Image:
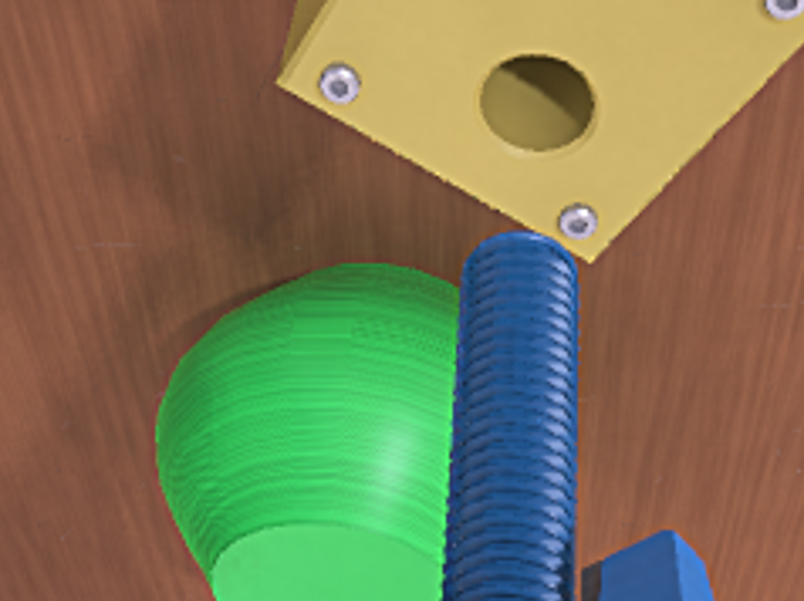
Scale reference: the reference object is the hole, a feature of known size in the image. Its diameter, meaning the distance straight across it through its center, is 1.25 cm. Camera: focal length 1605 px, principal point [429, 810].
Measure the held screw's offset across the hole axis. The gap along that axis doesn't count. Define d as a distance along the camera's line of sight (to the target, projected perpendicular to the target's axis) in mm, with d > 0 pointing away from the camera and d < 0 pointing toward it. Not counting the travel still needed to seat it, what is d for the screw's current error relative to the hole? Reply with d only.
-2.9
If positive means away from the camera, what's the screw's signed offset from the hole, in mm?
-2.9 mm
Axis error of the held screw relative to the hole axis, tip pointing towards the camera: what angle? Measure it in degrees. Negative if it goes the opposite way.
-3
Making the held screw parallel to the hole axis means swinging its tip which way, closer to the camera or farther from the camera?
closer
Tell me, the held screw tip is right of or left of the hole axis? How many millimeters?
0.9 mm right
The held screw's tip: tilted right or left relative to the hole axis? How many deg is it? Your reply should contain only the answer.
4° left
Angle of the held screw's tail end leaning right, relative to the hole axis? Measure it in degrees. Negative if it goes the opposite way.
4
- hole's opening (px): [536, 109]
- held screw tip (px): [520, 274]
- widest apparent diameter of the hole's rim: 114 px
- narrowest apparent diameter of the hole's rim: 95 px
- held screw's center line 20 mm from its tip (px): [514, 424]
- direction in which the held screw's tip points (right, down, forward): [0.05, -0.87, 0.49]
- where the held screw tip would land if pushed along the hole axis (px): [547, 88]
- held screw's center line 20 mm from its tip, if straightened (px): [497, 430]
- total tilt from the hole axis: 6°
